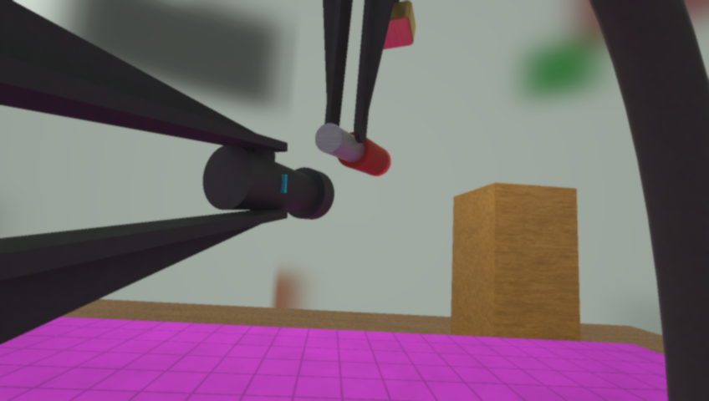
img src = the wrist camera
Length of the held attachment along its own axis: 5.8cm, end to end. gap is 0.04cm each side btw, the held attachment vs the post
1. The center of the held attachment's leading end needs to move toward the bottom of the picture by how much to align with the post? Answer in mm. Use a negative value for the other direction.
-31.2
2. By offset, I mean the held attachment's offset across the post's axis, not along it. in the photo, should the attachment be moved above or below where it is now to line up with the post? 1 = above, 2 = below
1
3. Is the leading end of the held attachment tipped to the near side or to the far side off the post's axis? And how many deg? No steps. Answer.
near side, 5 deg
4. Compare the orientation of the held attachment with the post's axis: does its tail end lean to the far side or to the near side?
far side
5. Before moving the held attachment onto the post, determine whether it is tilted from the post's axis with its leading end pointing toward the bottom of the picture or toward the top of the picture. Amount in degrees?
down, 3 deg
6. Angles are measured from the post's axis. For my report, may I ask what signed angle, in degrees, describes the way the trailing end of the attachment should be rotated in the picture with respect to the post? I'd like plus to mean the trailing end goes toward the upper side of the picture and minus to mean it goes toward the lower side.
-3°
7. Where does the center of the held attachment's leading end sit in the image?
(313,195)
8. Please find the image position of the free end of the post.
(328,137)
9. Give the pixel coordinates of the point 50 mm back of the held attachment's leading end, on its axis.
(242,180)
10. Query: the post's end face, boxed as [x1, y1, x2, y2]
[315, 123, 342, 152]
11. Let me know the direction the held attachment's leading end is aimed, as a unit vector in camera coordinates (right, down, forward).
[0.42, 0.10, 0.90]
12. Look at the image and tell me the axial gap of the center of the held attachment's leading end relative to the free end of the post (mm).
8.9 mm
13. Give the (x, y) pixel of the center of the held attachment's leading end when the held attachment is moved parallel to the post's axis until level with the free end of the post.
(320,195)
